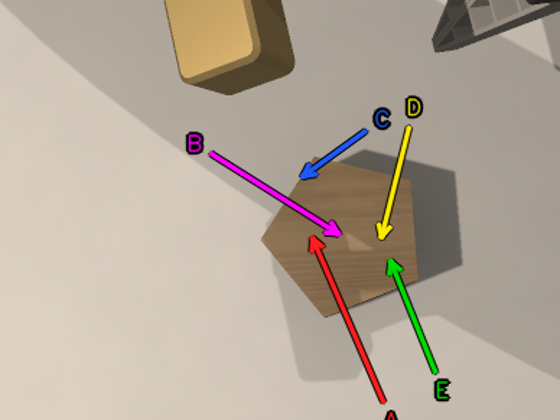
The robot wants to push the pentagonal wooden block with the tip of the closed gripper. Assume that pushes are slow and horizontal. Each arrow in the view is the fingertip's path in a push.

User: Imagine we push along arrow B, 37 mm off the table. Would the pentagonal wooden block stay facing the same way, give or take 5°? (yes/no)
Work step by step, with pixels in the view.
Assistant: The push goes from (211, 153) to (338, 233).
In the view, it goes mostly right.
The center of mass is at (346, 237).
The push's line passes through the center of mass.
Pushing right, through the center of mass, slides it with almost no turn.
Answer: yes
